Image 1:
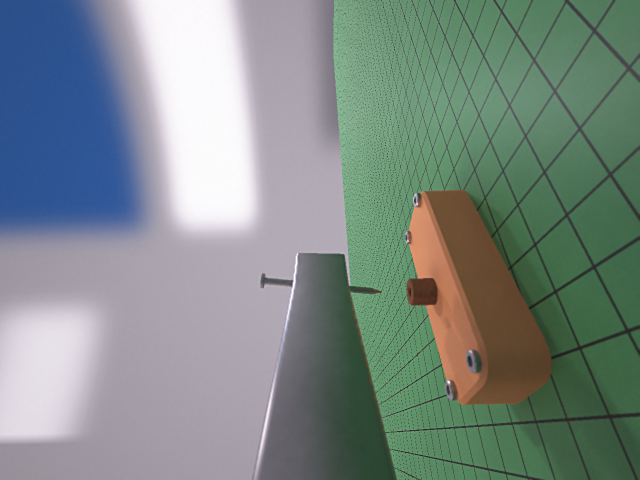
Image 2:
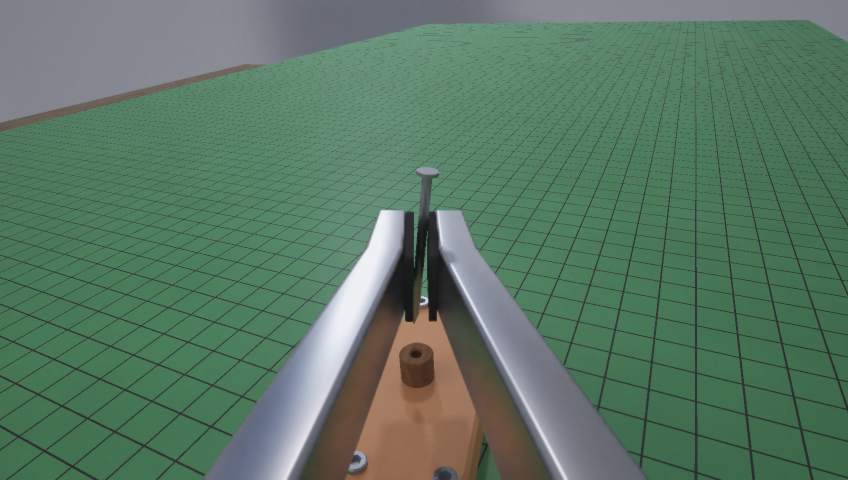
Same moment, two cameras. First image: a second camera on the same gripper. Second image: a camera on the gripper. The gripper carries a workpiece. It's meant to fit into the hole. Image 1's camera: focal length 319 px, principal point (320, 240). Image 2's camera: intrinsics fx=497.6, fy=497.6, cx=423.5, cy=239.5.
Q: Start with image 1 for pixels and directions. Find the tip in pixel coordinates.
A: (381, 292)
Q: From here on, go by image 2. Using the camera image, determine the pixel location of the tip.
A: (413, 323)
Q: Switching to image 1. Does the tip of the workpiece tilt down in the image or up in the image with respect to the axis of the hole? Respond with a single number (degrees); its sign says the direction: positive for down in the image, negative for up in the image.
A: 7
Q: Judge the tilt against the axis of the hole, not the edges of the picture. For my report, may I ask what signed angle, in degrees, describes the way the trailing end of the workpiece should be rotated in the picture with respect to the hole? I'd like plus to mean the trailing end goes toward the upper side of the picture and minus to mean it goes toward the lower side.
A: -7°
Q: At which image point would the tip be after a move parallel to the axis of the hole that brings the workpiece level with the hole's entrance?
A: (409, 291)
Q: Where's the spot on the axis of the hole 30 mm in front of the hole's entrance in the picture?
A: (335, 294)
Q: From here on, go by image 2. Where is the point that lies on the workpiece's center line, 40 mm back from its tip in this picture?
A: (425, 201)
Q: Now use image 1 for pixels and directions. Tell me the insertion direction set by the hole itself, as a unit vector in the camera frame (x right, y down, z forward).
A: [1.00, -0.03, -0.01]
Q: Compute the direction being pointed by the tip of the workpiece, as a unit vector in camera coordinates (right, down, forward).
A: [0.99, 0.10, 0.03]
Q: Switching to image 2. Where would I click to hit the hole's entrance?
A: (416, 353)
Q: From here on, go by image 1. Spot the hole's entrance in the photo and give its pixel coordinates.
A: (409, 292)
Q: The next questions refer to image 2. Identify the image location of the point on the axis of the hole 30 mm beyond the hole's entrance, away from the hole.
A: (410, 271)
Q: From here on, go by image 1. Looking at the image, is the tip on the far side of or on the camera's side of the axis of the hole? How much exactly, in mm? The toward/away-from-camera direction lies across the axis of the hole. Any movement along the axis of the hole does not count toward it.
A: far side, 0.4 mm
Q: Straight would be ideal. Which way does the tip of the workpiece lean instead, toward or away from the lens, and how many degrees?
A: Away from the lens, 4°
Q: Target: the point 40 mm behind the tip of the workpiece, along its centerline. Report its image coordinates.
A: (283, 282)
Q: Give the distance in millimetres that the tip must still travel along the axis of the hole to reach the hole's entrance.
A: 11.2 mm
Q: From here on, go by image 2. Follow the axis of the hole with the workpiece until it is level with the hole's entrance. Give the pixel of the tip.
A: (416, 352)
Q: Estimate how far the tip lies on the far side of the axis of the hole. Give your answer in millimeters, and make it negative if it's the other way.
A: 0.5
